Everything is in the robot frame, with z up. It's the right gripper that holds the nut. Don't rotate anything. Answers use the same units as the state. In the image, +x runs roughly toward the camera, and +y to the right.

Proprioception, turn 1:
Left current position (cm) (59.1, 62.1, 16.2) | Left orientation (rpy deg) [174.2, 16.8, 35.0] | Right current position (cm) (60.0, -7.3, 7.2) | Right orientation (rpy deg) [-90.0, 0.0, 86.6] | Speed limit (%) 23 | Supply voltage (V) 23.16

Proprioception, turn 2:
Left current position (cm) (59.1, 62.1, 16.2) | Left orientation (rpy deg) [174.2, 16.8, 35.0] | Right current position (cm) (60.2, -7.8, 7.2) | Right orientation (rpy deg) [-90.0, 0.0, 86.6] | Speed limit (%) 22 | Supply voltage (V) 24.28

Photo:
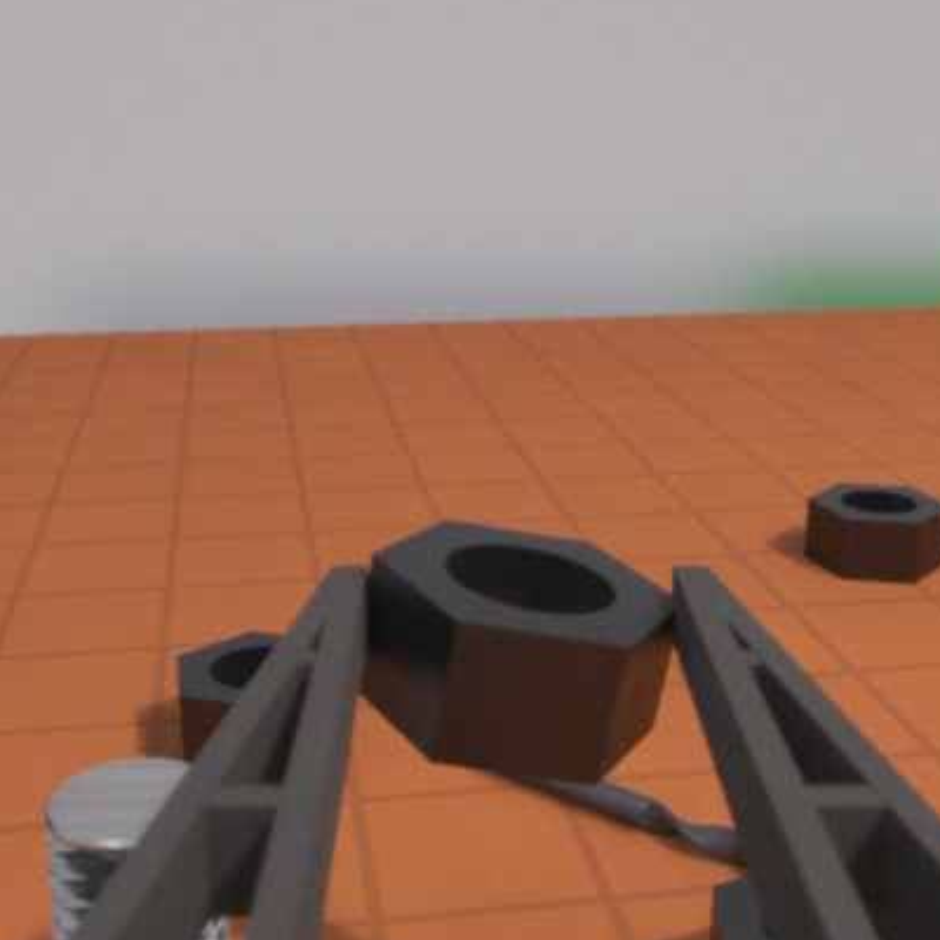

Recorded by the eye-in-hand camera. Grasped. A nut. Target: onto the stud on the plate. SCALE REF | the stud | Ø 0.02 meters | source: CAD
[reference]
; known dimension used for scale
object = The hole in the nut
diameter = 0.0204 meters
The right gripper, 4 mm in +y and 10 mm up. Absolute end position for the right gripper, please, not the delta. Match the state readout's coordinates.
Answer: (60.2, -7.4, 8.2)
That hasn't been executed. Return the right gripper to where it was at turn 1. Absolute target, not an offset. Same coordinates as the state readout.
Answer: (60.0, -7.3, 7.2)
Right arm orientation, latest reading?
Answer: [-90.0, 0.0, 86.6]
